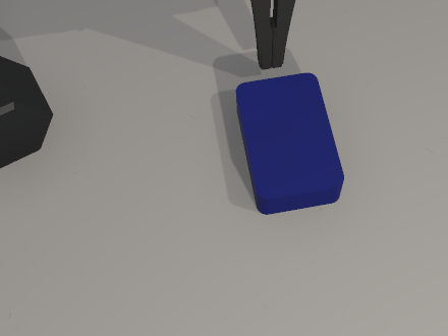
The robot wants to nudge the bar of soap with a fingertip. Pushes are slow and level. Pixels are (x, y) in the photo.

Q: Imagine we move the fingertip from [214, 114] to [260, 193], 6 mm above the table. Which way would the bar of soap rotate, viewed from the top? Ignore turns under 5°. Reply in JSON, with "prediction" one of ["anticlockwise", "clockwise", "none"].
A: {"prediction": "anticlockwise"}
